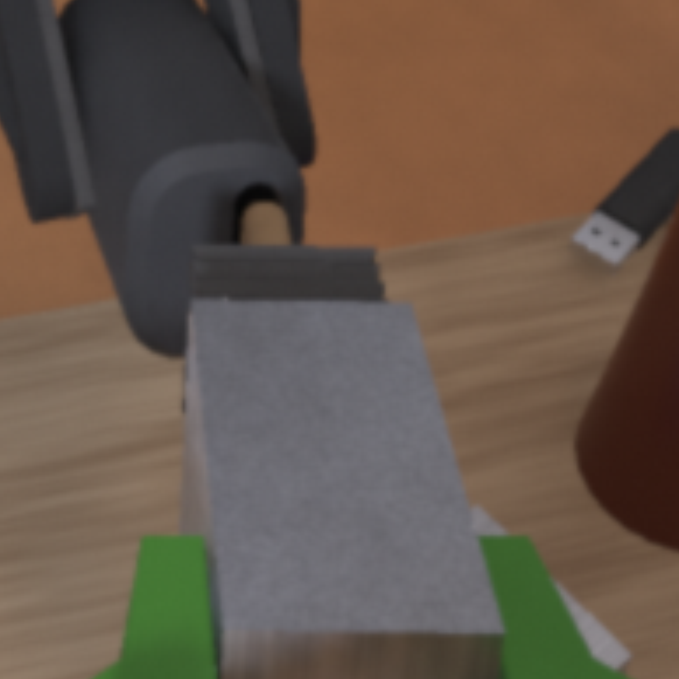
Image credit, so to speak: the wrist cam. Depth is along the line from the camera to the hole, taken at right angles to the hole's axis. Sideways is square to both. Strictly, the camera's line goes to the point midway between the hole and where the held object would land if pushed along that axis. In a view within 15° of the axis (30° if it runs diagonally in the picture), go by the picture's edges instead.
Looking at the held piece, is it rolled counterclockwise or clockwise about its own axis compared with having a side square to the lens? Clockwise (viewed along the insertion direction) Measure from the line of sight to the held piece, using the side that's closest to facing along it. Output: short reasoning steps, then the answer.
Across its tip, its midline runs from (242, 244) to (282, 244)
Square to the camera, that would run from (242, 247) to (282, 241)
So it's rolled about 11° clockwise
Final answer: Clockwise
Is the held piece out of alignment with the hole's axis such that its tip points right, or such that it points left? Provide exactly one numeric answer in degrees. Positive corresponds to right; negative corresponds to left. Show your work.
Tip at (262, 244)
50 mm back along its center line: (320, 593)
If it were straight, that would be at (433, 567)
The difference has a component of 111.5 px left
At about 11.77 px/mm, that's 111.5 / 11.77 = 9.5 mm
Its rear end leans asin(9.5 / 50) = 11° that way, so its tip points right
Final answer: 11
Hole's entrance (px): (256, 230)
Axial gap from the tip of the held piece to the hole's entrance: 2.8 mm
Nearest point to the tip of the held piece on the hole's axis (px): (263, 244)
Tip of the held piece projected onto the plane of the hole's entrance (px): (255, 230)
